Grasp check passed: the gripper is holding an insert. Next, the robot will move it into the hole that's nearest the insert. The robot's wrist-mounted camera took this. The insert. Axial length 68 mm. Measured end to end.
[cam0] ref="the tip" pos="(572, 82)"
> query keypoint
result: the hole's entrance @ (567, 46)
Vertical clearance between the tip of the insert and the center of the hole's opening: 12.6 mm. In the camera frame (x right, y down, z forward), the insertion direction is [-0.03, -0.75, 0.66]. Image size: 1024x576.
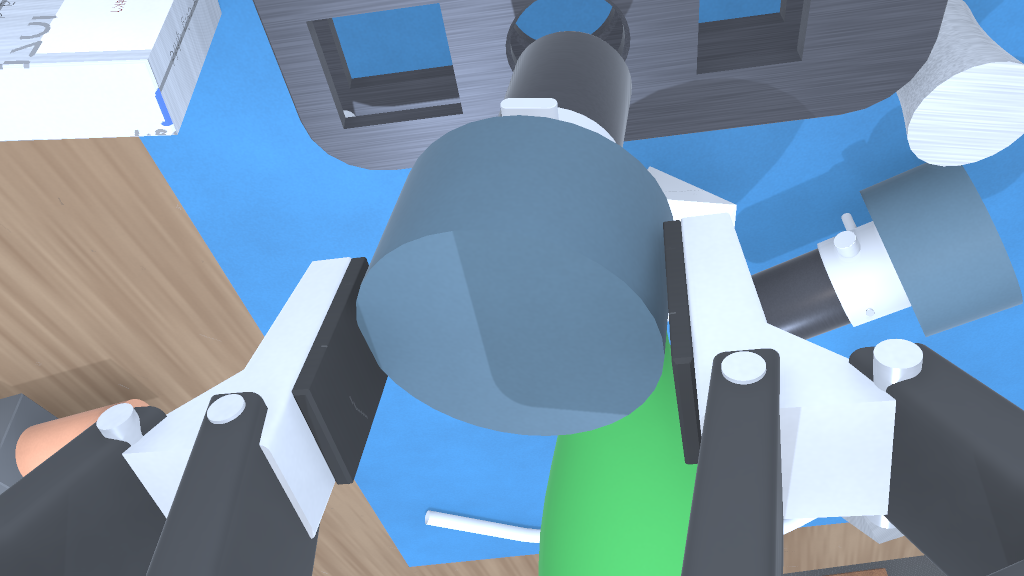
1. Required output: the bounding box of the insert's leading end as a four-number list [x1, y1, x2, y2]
[517, 31, 629, 128]

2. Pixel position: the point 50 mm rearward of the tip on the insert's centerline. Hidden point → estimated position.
(528, 259)

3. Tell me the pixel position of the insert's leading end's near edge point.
(566, 31)

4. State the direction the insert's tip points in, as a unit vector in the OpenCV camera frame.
[0.19, -0.72, 0.67]

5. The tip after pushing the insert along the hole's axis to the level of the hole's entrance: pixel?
(567, 46)

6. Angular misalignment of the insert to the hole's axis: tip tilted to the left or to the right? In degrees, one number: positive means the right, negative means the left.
12

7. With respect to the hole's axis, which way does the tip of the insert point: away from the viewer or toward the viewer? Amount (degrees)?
away, 4°

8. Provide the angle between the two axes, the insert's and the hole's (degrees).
13°
